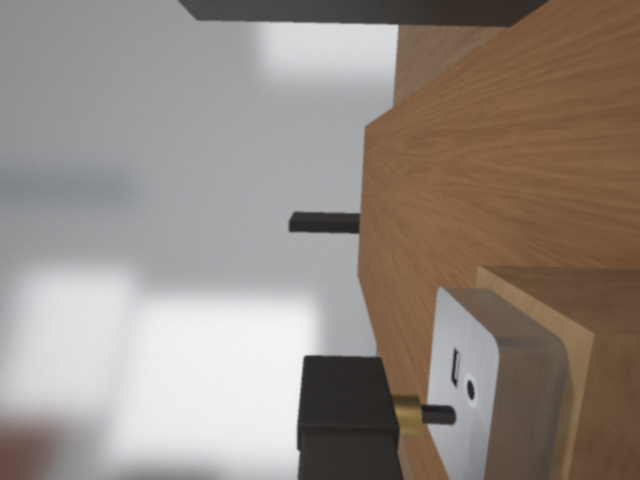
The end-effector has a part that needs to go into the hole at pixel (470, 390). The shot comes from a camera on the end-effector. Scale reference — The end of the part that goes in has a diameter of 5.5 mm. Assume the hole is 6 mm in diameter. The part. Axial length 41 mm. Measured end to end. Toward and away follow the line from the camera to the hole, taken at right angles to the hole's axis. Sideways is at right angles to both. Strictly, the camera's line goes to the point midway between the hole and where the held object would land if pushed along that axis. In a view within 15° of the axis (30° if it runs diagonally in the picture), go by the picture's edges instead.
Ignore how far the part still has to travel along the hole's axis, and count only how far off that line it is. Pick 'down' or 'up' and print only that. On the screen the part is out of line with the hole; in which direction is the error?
down
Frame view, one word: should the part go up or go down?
up
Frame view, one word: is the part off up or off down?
down
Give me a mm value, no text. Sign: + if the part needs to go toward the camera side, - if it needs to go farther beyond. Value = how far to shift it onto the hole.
-1.3
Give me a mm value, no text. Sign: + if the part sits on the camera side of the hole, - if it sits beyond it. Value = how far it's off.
1.3
